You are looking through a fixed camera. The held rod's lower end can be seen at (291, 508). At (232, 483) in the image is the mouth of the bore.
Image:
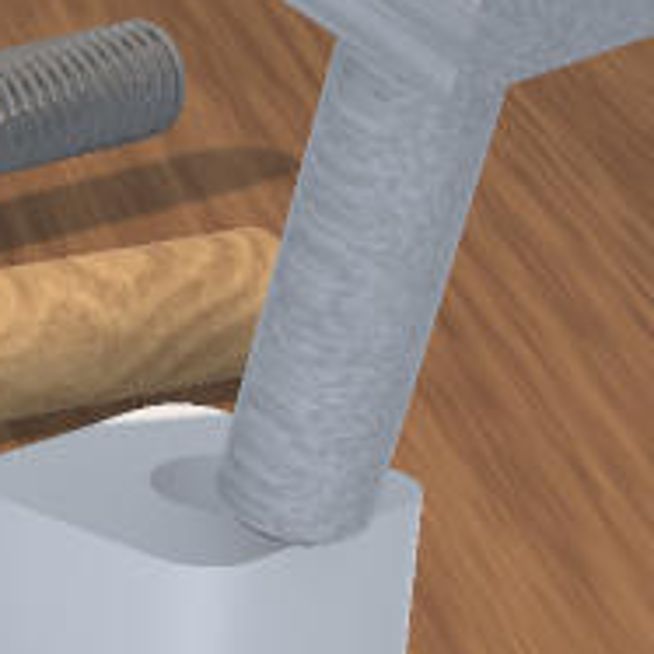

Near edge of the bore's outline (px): (229, 513)
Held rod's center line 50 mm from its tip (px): (427, 41)
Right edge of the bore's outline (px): (316, 489)
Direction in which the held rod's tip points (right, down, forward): [-0.11, 0.74, 0.66]
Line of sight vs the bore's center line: 69°
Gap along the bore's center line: 1.8 mm
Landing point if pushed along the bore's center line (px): (289, 526)
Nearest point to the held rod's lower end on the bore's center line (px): (233, 466)
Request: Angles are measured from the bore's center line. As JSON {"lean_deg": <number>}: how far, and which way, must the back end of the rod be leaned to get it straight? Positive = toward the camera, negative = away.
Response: {"lean_deg": -13}
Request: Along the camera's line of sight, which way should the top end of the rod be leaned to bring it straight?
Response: Away from the camera
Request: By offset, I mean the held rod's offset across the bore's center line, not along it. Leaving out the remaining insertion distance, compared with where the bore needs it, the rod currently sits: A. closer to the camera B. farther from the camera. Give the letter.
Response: A
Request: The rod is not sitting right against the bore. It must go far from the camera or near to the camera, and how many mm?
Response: Far from the camera, by 10.4 mm.
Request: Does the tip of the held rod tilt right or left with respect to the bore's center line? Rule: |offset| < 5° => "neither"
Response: Left
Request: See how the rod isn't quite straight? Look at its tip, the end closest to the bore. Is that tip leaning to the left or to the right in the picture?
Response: Left
